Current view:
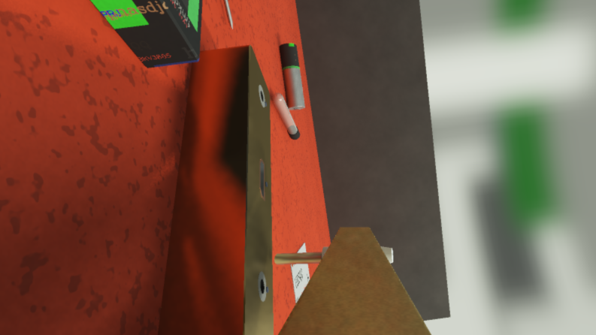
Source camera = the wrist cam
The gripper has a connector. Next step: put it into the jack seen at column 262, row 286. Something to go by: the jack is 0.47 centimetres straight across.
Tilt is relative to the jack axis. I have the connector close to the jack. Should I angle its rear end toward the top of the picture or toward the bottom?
Top

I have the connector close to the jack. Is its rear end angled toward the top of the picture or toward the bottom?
Bottom

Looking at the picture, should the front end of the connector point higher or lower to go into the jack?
lower

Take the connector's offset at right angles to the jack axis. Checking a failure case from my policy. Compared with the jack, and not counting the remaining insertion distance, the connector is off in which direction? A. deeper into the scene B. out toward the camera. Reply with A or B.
A

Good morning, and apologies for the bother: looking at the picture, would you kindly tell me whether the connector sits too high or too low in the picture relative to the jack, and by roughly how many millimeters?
Too high, by 8 mm

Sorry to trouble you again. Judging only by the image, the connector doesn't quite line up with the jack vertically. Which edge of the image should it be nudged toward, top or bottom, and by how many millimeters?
Bottom, 8 mm

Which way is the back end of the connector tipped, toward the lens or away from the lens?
Toward the lens
